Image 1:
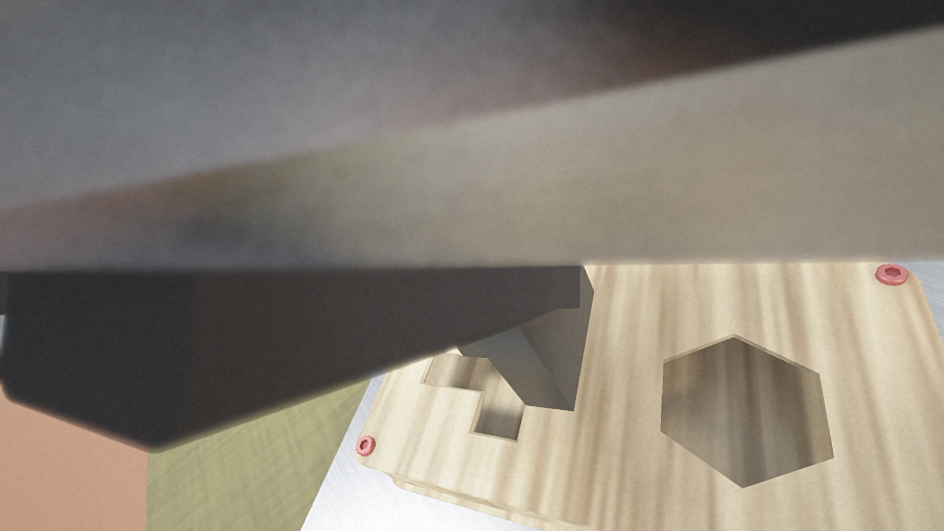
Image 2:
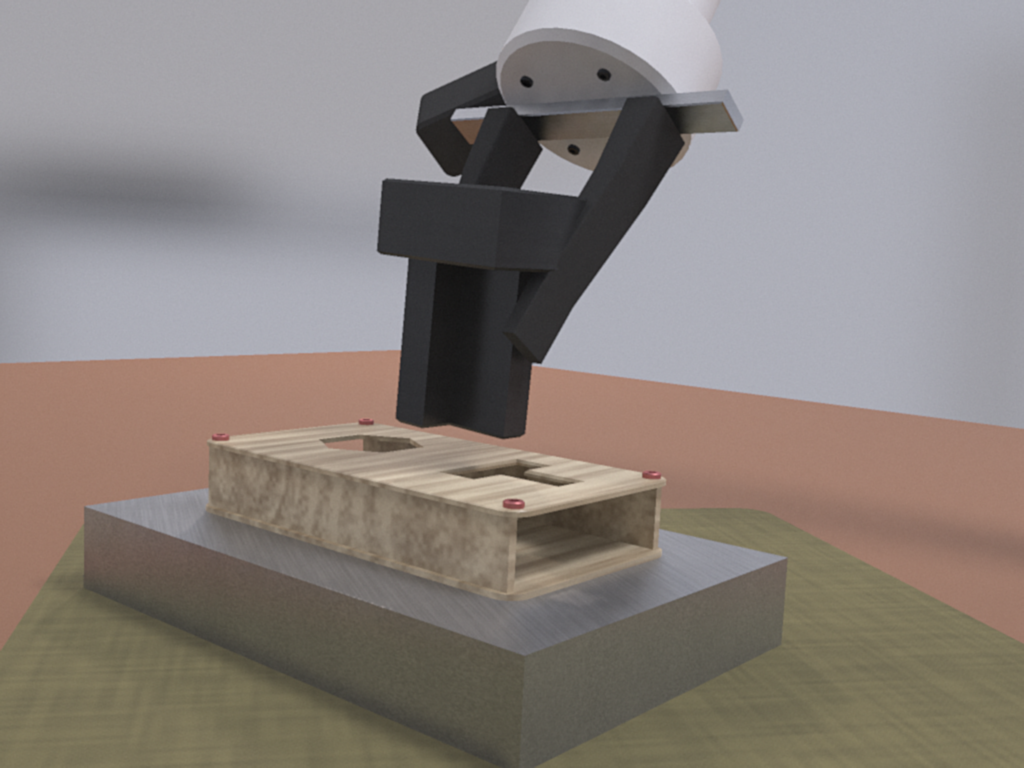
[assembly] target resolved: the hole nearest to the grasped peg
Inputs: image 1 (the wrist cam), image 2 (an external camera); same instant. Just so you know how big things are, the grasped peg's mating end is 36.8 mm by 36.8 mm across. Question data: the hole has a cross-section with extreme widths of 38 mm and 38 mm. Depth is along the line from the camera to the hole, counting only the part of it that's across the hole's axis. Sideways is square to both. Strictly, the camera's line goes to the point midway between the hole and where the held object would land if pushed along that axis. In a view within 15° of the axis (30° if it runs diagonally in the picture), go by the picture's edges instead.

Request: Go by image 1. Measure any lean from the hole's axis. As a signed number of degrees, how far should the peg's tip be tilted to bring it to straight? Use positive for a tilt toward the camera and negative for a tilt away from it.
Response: -3°
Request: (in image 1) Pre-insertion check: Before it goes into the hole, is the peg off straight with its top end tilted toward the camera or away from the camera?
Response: Its top end is tilted 3° away from the camera.
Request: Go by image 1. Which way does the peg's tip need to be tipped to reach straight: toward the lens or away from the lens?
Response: Away from the lens, by 3°.
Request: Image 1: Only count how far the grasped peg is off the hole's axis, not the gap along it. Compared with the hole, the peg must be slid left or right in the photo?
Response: Left
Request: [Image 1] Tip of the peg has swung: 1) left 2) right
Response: 2
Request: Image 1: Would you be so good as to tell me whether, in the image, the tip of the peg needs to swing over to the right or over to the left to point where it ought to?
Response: It needs to swing 3° over to the left.
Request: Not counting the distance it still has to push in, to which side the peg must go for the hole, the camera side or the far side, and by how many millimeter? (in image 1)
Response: To the far side, 11.3 mm.
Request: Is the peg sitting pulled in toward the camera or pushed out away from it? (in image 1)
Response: Pulled in toward the camera, 11.3 mm.
